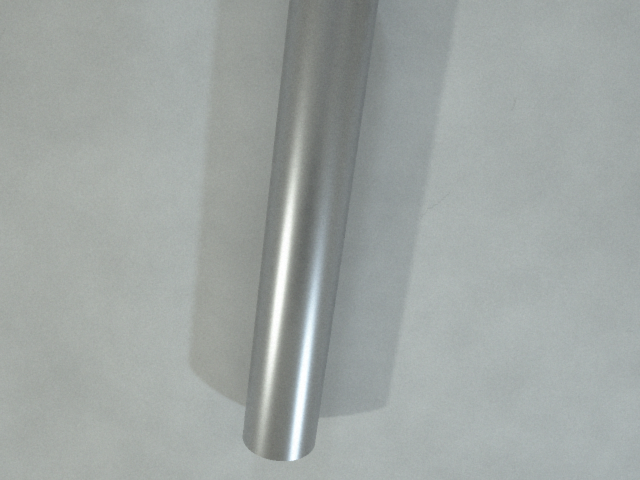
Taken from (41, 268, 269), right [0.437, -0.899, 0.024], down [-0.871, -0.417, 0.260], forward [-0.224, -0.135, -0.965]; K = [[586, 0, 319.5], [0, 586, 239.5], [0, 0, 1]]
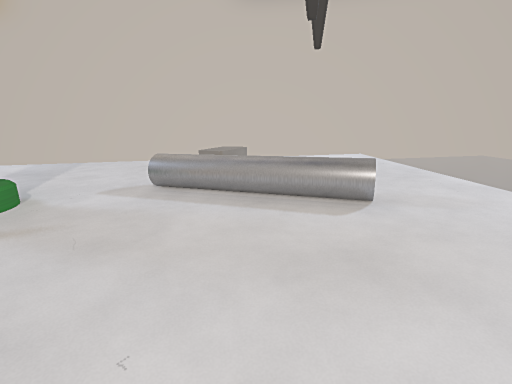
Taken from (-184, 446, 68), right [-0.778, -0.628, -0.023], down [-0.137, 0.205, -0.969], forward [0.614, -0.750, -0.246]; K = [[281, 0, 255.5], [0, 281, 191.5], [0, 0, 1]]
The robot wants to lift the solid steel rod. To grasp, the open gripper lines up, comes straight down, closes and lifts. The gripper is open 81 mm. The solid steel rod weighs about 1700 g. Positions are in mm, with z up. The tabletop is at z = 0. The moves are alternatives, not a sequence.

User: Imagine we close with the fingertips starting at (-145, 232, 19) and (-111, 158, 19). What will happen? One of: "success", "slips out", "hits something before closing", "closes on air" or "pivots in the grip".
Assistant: closes on air

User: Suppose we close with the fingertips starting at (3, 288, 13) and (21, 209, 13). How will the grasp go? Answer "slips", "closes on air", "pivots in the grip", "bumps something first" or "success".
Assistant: pivots in the grip
